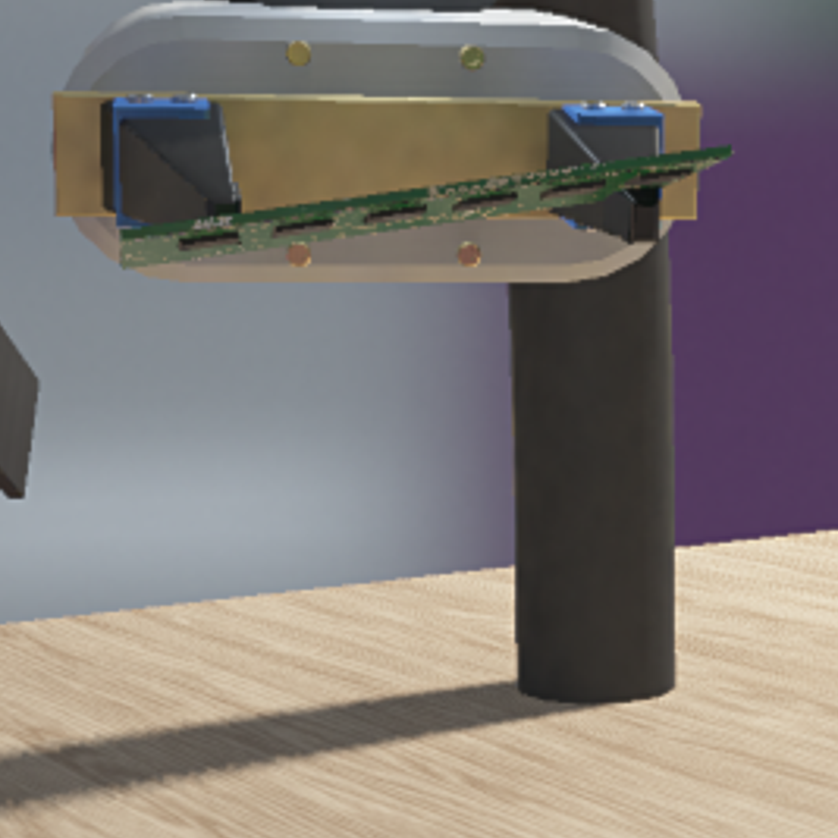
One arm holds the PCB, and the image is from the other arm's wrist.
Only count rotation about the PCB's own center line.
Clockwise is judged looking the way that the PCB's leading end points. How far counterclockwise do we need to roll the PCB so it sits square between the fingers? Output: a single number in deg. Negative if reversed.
8

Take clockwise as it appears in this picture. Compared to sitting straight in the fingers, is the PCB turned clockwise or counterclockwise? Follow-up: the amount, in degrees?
8° counterclockwise

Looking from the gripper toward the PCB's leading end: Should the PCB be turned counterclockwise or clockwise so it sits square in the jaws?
counterclockwise
